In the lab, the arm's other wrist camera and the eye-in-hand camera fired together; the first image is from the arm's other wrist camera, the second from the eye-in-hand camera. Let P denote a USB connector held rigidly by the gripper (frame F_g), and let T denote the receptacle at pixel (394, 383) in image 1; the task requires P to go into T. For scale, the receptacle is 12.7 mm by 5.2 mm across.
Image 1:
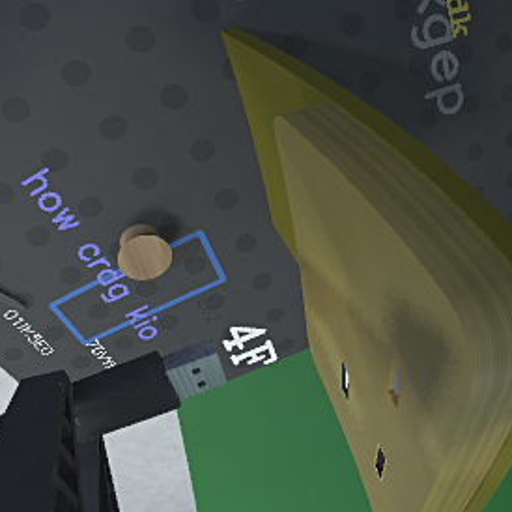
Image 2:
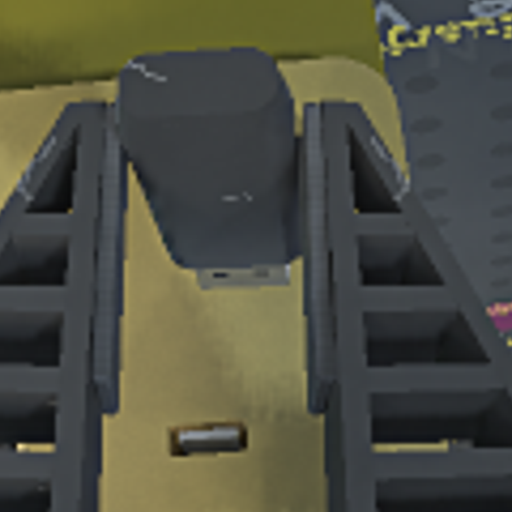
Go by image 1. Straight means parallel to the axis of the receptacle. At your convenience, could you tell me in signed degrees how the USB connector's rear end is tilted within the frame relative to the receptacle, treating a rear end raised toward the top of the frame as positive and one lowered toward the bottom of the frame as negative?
-3°
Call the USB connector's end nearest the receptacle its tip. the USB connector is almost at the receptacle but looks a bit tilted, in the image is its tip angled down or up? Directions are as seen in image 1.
its tip is angled up.
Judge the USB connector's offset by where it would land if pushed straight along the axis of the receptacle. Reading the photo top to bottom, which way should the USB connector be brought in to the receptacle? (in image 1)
Toward the bottom
